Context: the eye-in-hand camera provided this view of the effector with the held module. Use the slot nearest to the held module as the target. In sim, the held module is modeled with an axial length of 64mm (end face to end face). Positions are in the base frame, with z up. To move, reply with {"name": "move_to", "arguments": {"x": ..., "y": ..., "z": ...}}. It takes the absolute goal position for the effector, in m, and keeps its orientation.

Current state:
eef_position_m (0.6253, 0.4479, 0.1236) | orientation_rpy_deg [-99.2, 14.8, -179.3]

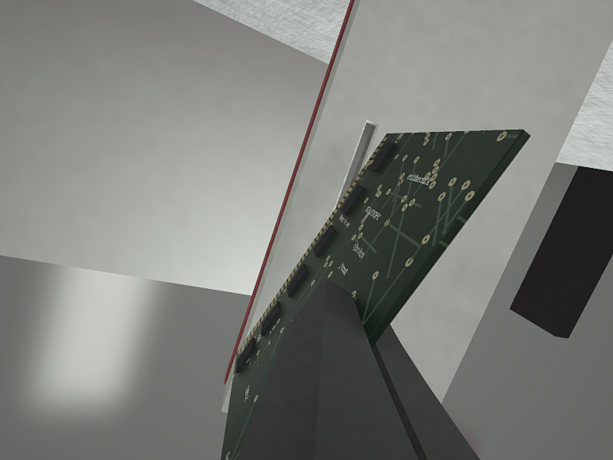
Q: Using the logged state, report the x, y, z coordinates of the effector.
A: (0.6253, 0.4479, 0.1236)
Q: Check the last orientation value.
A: [-99.2, 14.8, -179.3]
